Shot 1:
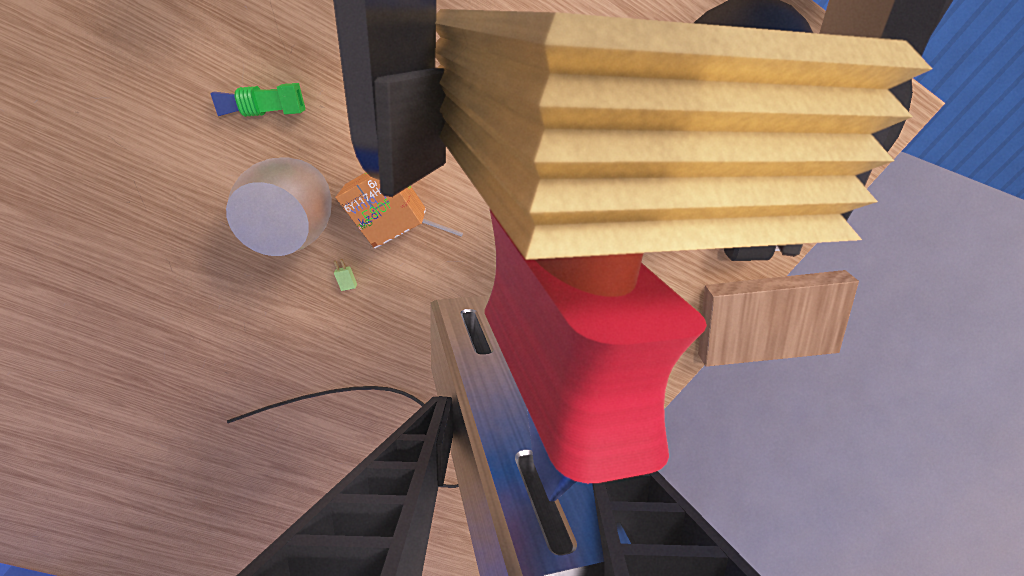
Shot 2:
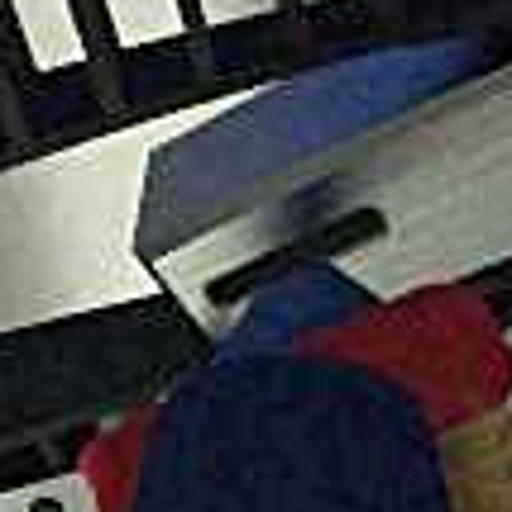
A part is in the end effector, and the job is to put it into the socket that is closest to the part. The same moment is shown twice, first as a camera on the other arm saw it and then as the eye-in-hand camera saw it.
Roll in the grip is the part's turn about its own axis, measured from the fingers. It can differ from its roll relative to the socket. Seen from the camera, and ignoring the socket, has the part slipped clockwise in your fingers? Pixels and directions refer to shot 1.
No
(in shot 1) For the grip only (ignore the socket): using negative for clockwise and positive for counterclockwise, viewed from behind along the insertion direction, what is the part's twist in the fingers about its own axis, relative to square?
30°
